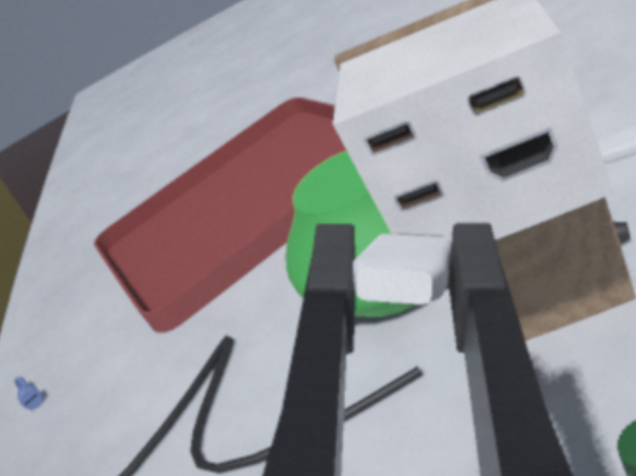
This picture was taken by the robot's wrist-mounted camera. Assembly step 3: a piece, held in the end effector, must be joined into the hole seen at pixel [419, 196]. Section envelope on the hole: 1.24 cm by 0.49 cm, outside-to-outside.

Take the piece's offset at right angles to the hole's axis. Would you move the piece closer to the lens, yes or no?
No
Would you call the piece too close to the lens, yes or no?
Yes
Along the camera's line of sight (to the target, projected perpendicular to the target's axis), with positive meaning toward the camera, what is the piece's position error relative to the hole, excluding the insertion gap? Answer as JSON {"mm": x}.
{"mm": 7.7}
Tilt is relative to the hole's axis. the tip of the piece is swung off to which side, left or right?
right
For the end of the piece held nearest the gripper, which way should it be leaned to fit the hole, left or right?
right
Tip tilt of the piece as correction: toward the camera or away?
As correction, the tip should be tilted 27° toward the camera.
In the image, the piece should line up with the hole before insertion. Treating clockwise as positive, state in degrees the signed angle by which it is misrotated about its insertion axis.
+24°
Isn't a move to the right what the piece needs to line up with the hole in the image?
Yes
